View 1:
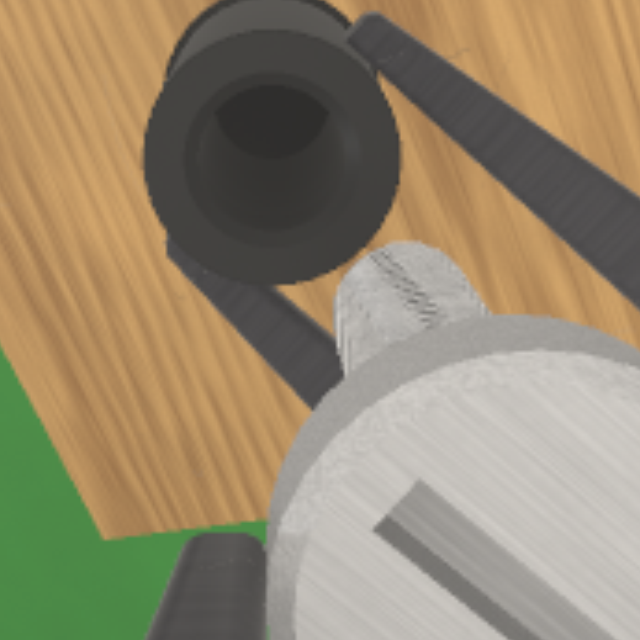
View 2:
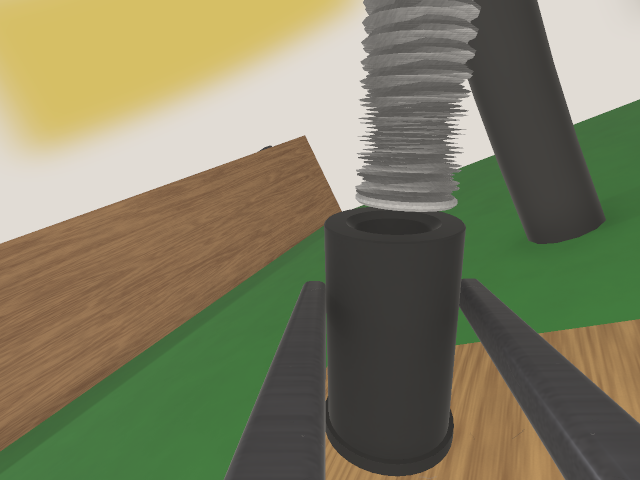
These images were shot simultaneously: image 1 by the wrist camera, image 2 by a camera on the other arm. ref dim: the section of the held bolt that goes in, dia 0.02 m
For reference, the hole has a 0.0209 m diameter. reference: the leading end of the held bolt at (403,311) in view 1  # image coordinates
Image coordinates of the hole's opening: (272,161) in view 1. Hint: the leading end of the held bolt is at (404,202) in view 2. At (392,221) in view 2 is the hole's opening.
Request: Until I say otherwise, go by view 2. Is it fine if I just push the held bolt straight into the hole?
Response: Not yet. Tilt the held bolt's tail end 2° left and 3° toward the camera, pivoting on its tip. Move the held bolt 2.5 mm left and 25.9 mm away from the camera. Then push it straight in.
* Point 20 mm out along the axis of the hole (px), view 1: (272,190)
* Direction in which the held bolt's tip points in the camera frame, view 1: [-0.02, -0.25, 0.97]
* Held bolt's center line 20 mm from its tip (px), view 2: (413,93)
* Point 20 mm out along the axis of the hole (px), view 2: (395,143)
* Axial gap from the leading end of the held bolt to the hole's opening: 10.7 mm
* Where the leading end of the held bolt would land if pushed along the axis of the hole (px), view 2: (402,254)
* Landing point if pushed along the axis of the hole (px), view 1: (396,290)
